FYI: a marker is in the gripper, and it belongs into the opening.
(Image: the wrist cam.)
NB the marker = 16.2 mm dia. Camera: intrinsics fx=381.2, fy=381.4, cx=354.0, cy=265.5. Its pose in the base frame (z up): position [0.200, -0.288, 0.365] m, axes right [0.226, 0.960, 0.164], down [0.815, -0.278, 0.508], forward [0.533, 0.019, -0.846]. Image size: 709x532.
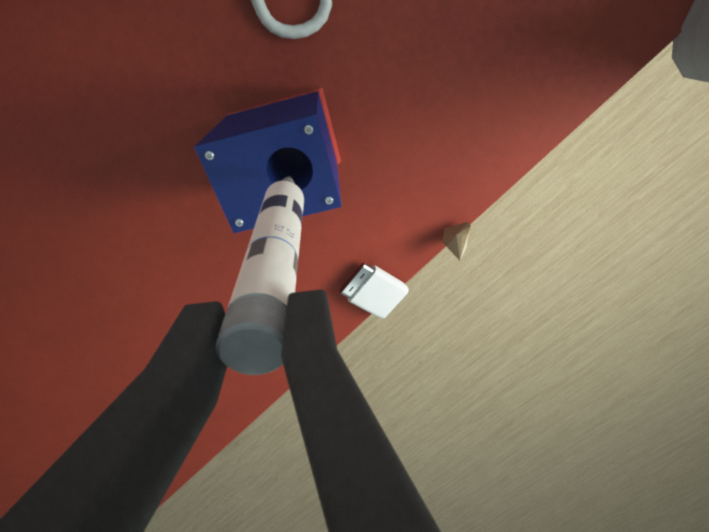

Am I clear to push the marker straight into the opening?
Yes. It's lined up and straight, so push it straight in.
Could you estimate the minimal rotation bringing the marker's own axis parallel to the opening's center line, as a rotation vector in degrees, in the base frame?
[0, 0, 0]
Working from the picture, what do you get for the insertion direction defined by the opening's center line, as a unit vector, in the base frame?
[0.00, 0.09, -1.00]
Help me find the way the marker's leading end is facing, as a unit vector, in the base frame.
[0.00, 0.09, -1.00]
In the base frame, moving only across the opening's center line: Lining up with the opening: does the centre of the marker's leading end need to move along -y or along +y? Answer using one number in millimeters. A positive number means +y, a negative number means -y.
0
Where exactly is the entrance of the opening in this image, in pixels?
(289, 170)
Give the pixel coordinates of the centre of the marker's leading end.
(289, 177)
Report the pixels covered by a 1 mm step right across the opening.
2.1
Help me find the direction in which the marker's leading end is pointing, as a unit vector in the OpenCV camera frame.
[-0.07, -0.53, 0.84]
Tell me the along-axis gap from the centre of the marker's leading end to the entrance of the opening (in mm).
7 mm
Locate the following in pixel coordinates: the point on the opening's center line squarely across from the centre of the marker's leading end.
(288, 175)
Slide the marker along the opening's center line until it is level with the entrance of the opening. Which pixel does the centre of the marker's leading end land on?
(290, 172)
